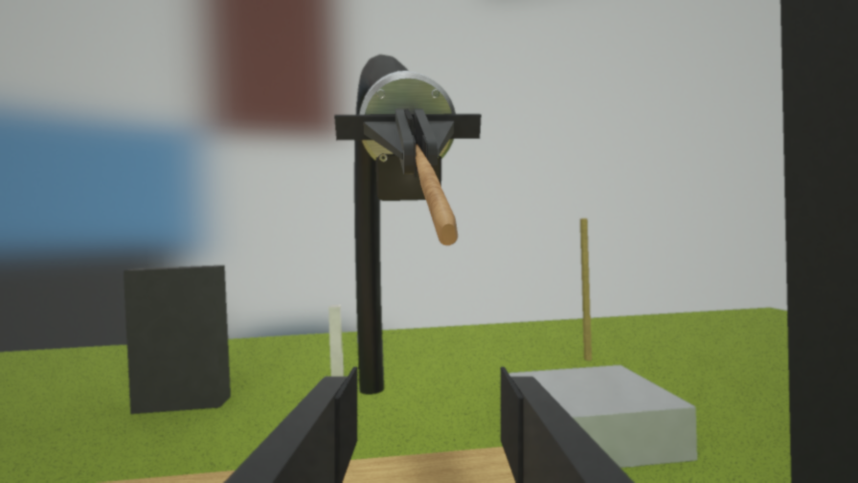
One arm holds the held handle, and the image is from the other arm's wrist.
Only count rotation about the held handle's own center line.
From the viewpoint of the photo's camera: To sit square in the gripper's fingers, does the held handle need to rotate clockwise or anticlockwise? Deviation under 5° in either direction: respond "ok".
clockwise

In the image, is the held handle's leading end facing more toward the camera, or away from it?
toward

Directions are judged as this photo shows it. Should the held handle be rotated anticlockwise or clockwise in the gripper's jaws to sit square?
clockwise
